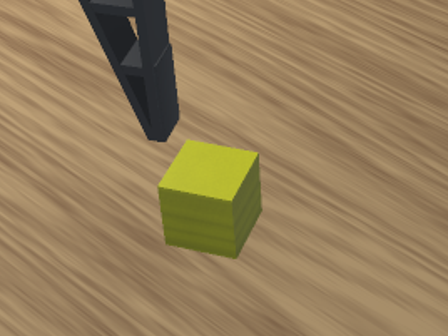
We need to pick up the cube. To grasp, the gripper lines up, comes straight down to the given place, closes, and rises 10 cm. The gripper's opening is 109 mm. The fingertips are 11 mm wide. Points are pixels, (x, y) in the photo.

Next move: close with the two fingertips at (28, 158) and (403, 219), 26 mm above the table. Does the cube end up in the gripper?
No.
